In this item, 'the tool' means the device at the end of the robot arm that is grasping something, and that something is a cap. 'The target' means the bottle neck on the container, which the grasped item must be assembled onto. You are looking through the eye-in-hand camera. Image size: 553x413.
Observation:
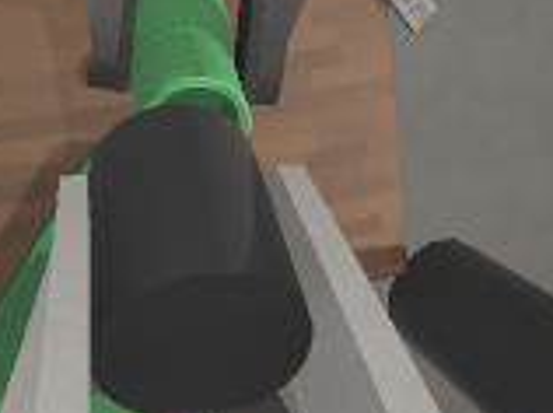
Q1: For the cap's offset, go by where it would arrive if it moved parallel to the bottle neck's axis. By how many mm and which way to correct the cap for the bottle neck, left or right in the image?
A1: 4 mm right
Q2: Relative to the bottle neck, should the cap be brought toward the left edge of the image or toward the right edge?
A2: It should be brought toward the right edge.
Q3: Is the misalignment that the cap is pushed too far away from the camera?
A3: No
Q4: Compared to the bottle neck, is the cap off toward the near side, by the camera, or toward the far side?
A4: Toward the near side, 2 mm.
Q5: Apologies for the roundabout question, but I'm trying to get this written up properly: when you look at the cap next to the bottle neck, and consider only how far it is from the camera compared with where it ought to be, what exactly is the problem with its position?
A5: It's too close to the camera
